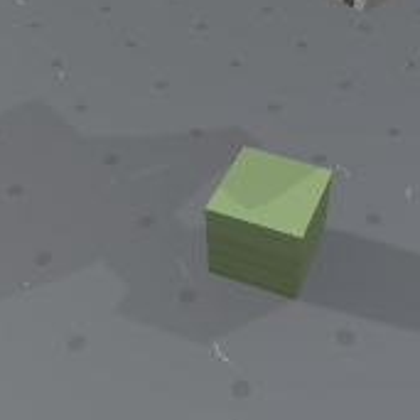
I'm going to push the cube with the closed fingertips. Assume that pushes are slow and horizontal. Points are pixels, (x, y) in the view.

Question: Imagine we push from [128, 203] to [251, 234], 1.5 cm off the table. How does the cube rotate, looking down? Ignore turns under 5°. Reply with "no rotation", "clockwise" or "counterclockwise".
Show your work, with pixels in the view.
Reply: In the view, it goes mostly right.
The center of mass is at [269, 222].
The push's line passes below the center of mass.
Pushing right, below the center of mass, turns it counterclockwise.
Answer: counterclockwise
